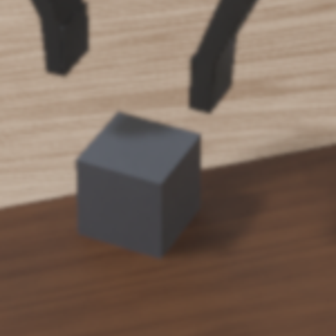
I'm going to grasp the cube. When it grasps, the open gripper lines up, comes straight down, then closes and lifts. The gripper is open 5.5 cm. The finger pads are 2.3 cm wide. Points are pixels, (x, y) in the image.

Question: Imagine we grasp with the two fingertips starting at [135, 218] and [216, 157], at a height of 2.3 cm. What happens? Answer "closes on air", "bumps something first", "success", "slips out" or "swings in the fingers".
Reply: success
